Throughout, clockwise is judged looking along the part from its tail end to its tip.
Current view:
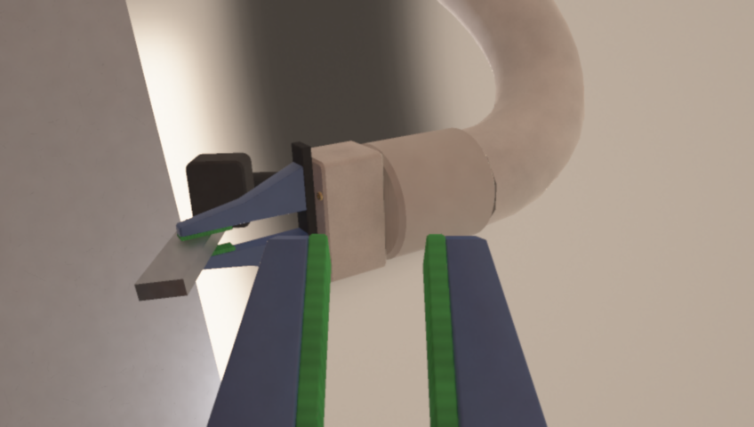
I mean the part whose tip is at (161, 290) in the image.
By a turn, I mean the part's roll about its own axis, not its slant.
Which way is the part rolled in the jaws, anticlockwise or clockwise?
clockwise
